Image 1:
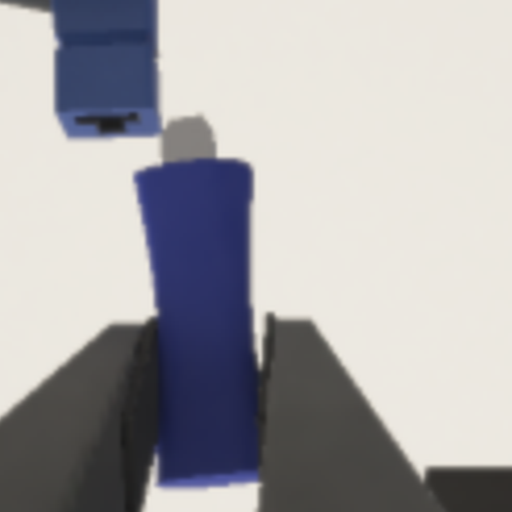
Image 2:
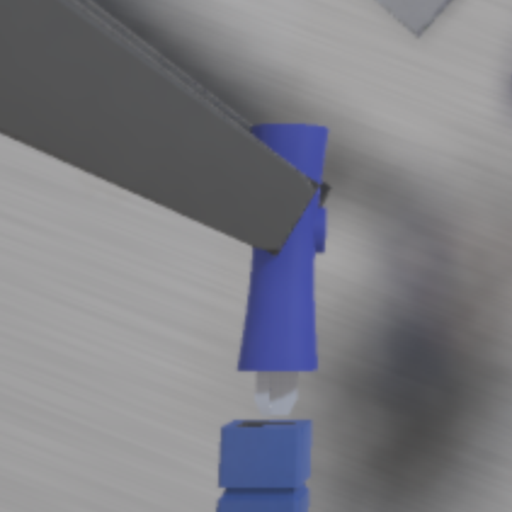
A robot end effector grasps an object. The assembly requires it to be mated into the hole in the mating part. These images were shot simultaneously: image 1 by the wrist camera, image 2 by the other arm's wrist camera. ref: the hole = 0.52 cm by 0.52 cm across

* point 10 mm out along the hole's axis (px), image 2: (272, 326)
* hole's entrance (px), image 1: (109, 124)
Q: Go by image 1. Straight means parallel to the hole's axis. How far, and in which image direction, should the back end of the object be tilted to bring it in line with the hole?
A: 2° to the left
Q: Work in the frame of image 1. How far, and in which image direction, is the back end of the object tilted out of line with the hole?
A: 2° to the right
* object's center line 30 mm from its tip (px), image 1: (216, 458)
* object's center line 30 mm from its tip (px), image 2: (289, 146)
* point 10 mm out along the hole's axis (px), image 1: (112, 234)
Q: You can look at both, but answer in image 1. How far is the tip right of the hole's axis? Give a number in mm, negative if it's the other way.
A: +7
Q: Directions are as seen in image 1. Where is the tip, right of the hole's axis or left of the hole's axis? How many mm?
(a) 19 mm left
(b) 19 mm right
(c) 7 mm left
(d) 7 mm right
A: d
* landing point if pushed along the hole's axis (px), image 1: (189, 119)
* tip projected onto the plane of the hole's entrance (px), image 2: (275, 416)
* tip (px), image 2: (275, 414)
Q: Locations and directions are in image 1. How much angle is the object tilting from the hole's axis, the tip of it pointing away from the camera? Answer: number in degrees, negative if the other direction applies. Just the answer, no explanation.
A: 0
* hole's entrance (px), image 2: (267, 423)
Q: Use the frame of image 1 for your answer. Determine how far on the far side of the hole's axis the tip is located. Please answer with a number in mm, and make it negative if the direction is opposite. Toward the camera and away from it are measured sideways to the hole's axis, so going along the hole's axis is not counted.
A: -1
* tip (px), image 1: (189, 121)
